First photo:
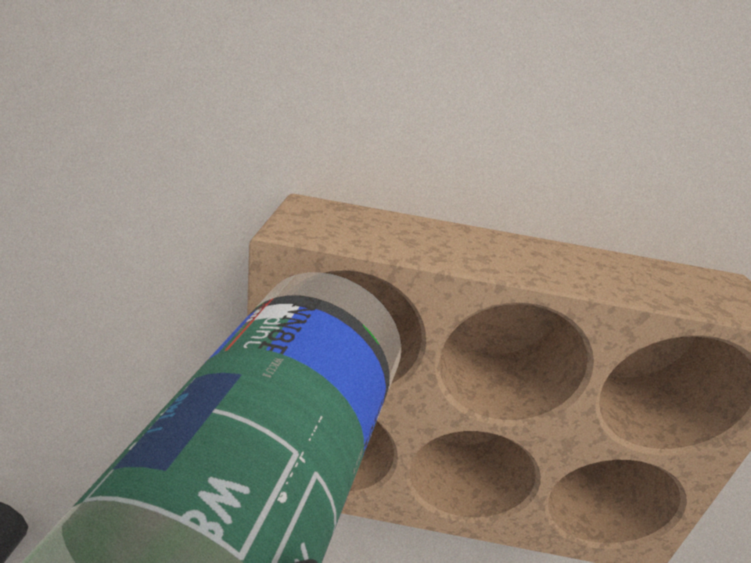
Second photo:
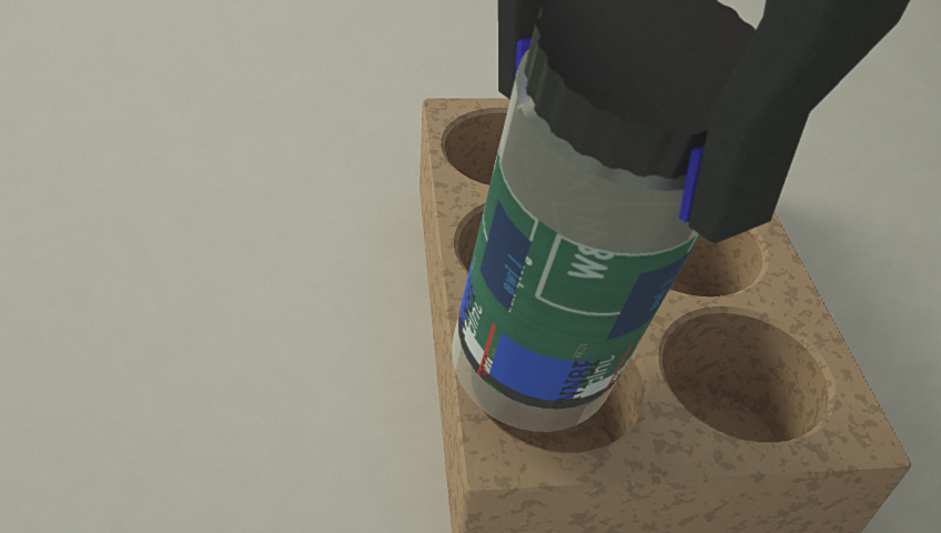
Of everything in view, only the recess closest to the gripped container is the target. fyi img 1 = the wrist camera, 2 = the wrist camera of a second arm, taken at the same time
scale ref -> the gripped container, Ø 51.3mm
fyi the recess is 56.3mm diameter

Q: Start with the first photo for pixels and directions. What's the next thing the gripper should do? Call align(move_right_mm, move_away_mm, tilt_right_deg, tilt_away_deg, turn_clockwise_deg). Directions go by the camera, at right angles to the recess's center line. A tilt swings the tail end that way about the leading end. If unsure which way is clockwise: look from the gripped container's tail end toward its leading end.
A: align(7.0, 11.6, 9, -5, 0)
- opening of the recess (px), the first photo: (349, 338)
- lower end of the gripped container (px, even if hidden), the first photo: (331, 334)
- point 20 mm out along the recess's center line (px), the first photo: (341, 370)
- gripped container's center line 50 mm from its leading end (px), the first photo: (264, 442)
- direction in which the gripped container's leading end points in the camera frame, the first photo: [0.28, -0.48, 0.83]
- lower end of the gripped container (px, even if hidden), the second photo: (532, 359)
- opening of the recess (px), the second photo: (560, 377)
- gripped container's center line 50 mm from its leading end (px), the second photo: (570, 264)
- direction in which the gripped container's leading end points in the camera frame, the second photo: [-0.14, 0.59, 0.80]
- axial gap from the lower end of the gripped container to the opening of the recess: 16.7 mm
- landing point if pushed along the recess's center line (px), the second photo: (526, 392)
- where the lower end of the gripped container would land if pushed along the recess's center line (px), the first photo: (339, 309)
